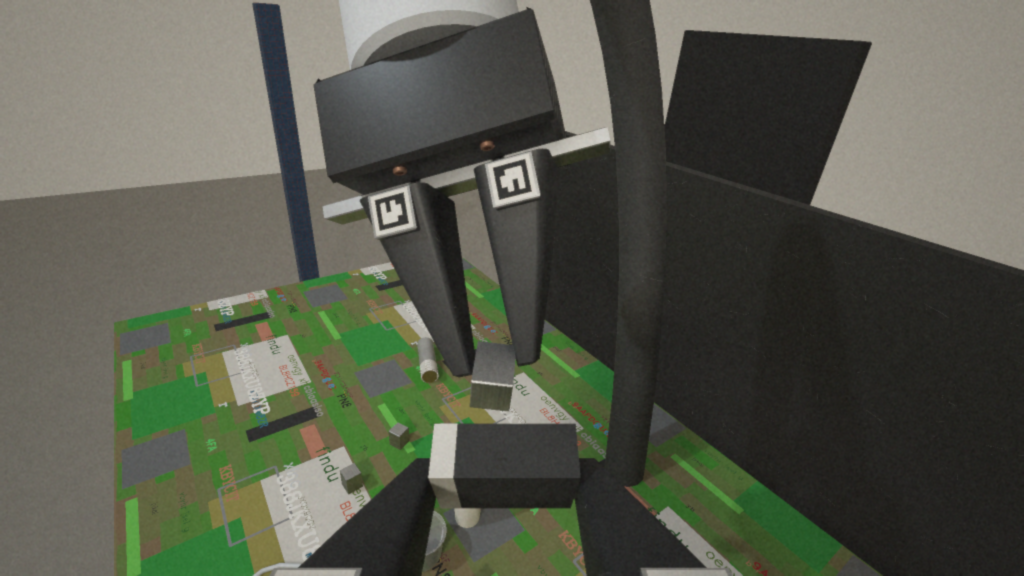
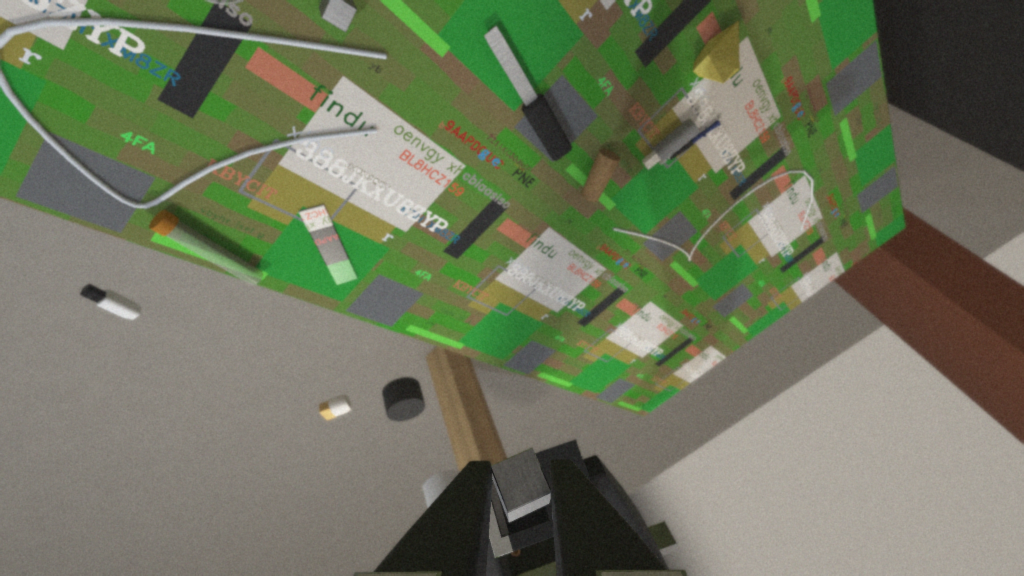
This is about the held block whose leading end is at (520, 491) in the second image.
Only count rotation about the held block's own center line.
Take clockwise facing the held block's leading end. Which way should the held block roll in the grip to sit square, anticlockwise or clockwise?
Anticlockwise
